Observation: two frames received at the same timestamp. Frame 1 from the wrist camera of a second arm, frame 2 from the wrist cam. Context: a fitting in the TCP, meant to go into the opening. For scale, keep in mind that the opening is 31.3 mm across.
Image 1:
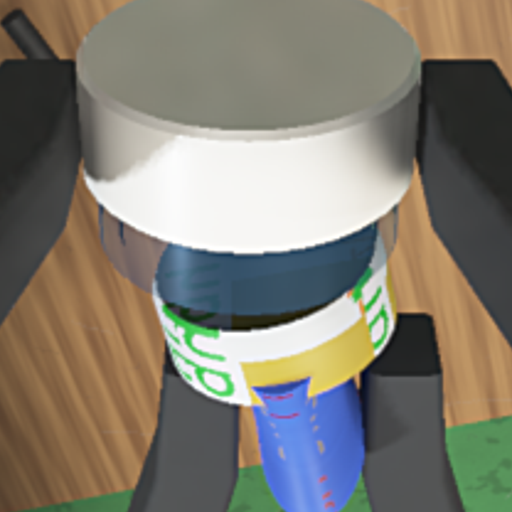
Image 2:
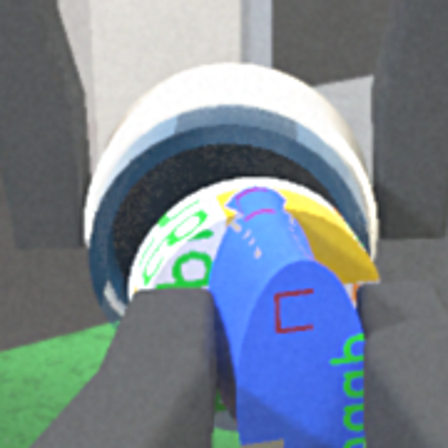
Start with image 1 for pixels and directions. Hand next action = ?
Tilt the fitting's tail end 13° to the left and 2° toward the viewer, pivoting on its leading end. Shift the fitting 2 mm to the left and 1 mm toward the viewer. Then push it straight in.
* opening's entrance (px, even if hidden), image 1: (248, 223)
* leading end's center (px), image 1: (264, 255)
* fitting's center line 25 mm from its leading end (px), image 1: (304, 401)
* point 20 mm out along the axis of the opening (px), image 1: (248, 352)
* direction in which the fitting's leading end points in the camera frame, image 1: [-0.22, -0.83, -0.51]
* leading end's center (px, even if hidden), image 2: (245, 286)
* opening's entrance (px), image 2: (230, 260)
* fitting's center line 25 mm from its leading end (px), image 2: (292, 379)
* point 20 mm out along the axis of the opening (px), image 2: (225, 325)
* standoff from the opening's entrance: 6 mm
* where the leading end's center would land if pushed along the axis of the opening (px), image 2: (245, 268)
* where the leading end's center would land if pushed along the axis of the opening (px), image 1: (264, 217)
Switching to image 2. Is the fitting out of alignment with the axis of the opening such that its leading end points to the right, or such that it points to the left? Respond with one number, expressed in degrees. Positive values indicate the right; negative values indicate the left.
-13
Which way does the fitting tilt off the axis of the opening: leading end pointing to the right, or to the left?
left
